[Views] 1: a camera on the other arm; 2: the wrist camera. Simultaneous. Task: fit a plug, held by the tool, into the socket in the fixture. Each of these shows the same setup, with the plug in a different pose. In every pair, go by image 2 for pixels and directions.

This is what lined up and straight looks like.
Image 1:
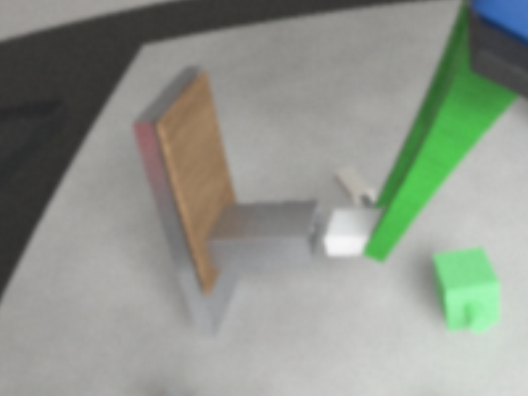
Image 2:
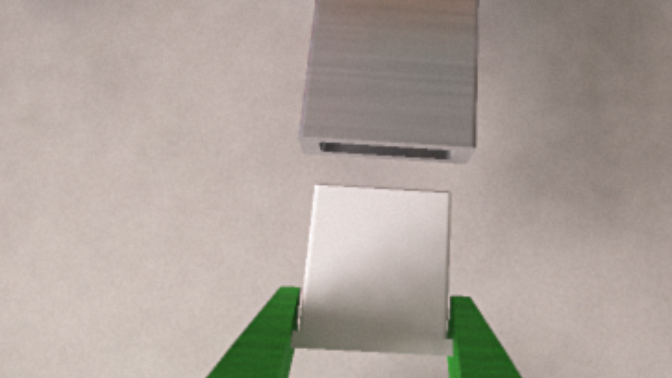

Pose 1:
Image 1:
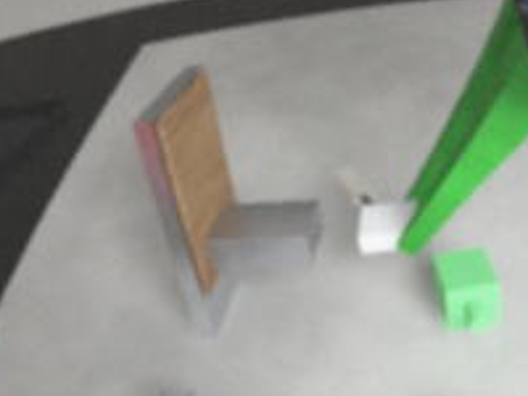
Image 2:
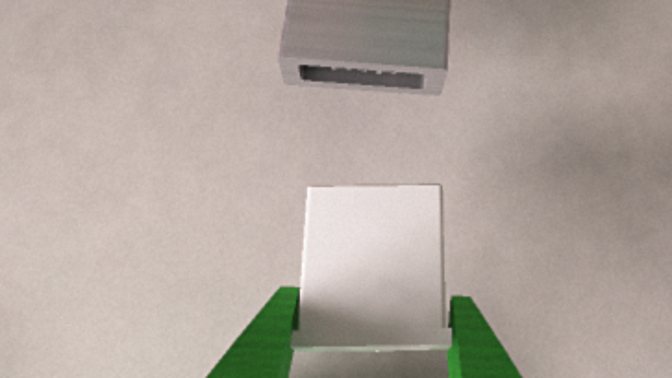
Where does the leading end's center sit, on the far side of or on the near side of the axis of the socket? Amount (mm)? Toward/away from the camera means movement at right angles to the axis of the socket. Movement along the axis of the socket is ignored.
2 mm to the far side

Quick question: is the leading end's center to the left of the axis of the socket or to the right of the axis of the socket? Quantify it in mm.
4 mm right

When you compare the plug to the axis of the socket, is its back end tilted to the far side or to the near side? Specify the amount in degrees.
2° to the near side

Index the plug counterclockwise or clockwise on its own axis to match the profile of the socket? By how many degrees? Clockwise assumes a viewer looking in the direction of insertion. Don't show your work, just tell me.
4° clockwise

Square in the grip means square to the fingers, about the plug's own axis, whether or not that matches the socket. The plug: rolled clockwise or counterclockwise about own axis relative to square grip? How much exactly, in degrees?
4° counterclockwise
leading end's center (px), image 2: x=376, y=190

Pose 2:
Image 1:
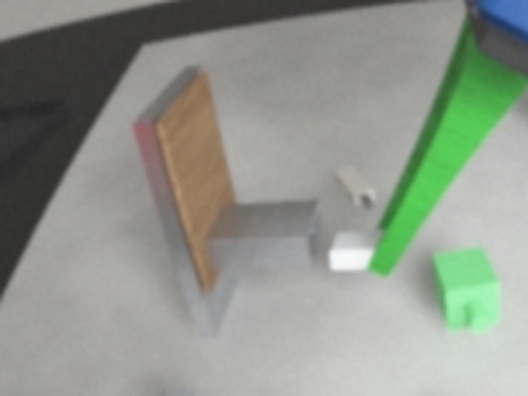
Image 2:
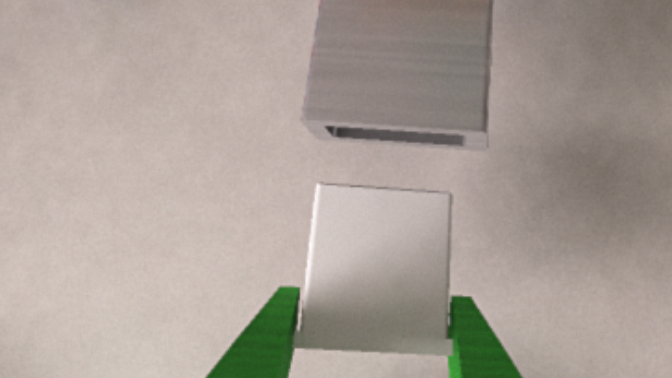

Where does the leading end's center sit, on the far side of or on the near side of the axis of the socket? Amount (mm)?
7 mm to the far side

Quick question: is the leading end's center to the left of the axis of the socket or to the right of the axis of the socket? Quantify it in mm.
1 mm left

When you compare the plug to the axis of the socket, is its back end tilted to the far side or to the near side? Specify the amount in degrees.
0°

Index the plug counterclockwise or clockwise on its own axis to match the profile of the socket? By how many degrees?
12° counterclockwise

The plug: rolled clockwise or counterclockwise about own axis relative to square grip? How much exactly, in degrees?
4° clockwise
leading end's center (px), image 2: x=383, y=190

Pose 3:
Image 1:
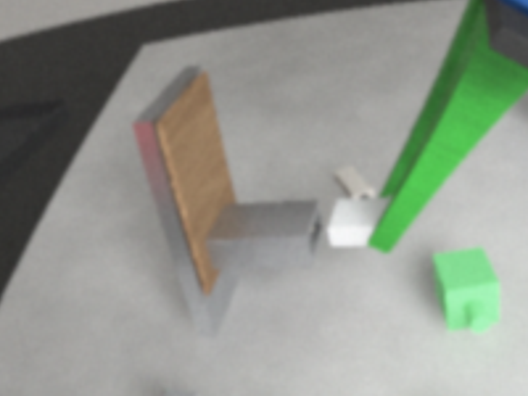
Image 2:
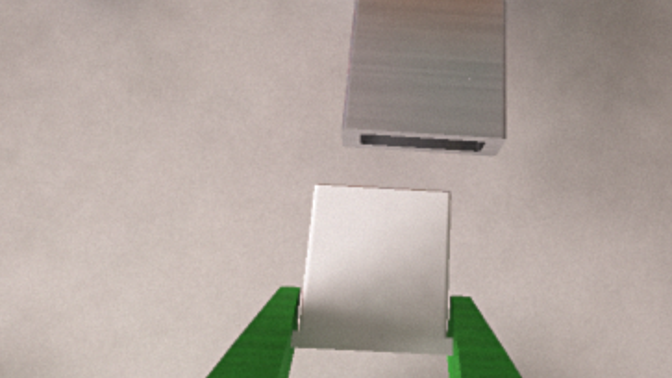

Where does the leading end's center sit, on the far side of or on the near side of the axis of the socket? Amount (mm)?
8 mm to the near side

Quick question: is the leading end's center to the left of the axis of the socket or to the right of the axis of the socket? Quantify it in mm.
6 mm left

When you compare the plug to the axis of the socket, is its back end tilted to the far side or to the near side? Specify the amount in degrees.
0°

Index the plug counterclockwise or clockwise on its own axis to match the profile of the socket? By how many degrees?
0°

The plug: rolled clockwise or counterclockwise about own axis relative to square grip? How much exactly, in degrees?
0°
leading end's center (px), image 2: x=383, y=190

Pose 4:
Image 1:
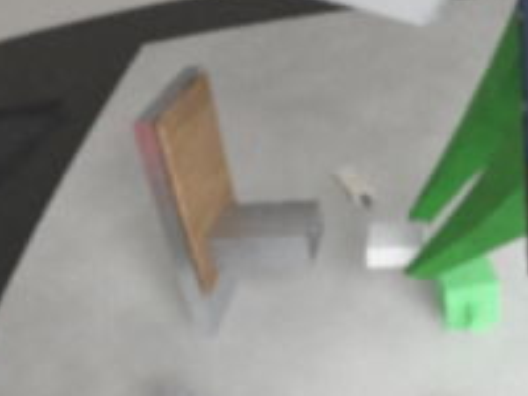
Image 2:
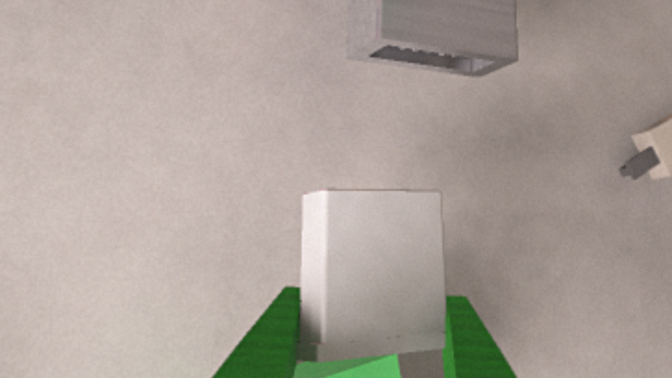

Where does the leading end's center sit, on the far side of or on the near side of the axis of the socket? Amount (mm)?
5 mm to the near side

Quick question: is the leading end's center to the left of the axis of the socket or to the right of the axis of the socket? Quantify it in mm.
9 mm left

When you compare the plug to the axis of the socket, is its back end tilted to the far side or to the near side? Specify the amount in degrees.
2° to the far side

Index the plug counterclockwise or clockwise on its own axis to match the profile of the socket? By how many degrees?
6° counterclockwise

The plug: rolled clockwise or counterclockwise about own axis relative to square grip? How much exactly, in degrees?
30° clockwise
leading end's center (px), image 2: x=373, y=191
